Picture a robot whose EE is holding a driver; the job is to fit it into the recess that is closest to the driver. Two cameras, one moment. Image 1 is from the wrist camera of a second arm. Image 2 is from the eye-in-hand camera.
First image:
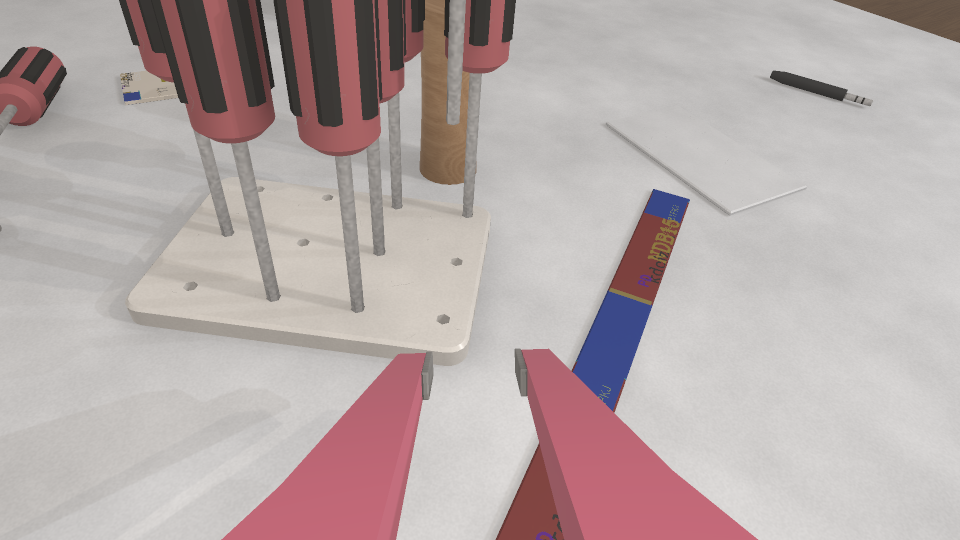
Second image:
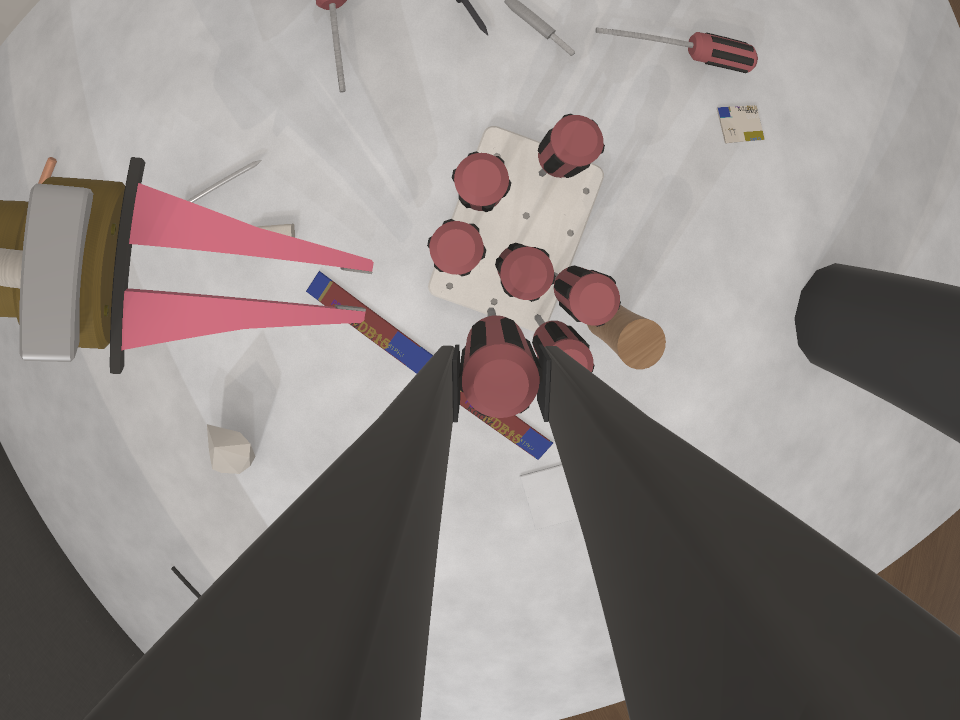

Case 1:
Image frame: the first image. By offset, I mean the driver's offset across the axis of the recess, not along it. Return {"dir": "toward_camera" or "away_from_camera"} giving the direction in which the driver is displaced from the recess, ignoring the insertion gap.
{"dir": "toward_camera"}

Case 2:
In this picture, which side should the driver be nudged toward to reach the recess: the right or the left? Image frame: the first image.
It should be nudged toward the right.

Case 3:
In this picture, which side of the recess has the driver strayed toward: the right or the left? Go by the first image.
It has strayed toward the left.

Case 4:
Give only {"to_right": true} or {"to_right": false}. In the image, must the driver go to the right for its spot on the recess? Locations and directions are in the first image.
{"to_right": true}
